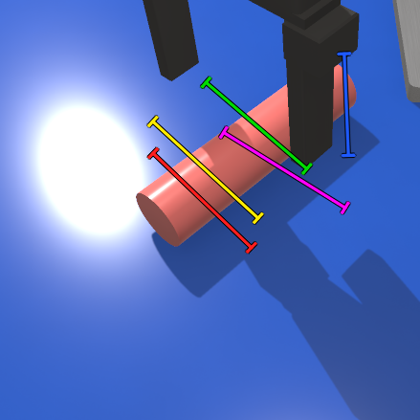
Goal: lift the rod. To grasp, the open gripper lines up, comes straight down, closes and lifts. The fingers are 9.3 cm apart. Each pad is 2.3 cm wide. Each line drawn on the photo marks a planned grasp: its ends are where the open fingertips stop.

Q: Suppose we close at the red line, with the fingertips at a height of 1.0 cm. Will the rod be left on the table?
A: No
